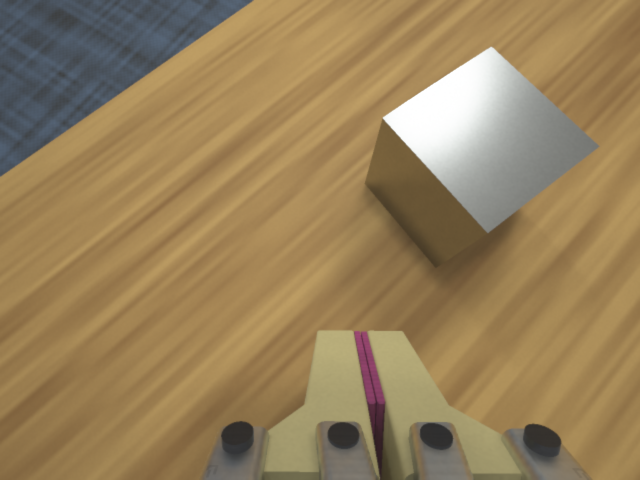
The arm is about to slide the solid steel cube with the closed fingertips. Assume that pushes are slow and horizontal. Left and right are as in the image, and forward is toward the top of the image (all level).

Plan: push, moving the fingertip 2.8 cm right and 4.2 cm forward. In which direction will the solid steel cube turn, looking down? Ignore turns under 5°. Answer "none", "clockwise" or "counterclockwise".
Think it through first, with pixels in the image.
The push goes from [358, 370] to [451, 217].
In the image, it goes mostly up.
The center of mass is at [460, 168]. Projected to the push's height, it's at [456, 174].
The push's line passes right of the center of mass.
Pushing up, right of the center of mass, turns it counterclockwise.
Answer: counterclockwise
